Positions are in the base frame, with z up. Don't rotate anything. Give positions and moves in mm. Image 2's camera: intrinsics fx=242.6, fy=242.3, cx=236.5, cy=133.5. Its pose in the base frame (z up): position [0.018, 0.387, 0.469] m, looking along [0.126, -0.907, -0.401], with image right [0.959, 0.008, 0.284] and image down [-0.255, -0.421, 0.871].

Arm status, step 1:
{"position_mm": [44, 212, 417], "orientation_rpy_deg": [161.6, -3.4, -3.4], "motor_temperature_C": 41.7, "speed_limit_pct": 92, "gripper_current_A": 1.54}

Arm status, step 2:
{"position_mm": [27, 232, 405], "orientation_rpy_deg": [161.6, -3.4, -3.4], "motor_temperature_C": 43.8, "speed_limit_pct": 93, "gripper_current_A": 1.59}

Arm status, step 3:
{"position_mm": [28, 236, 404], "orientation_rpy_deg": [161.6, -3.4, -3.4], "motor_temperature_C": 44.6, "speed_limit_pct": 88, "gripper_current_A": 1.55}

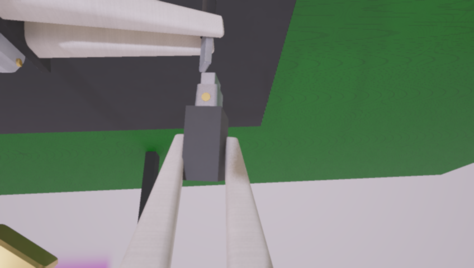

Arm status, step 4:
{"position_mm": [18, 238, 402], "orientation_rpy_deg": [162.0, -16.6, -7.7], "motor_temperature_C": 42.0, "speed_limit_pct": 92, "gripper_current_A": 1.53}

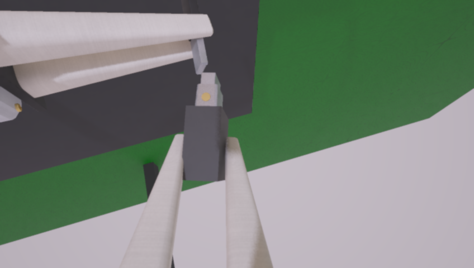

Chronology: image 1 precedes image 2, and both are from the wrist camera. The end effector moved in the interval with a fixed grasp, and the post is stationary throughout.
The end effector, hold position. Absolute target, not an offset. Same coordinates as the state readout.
[18, 238, 402]
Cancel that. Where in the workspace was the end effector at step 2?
[27, 232, 405]
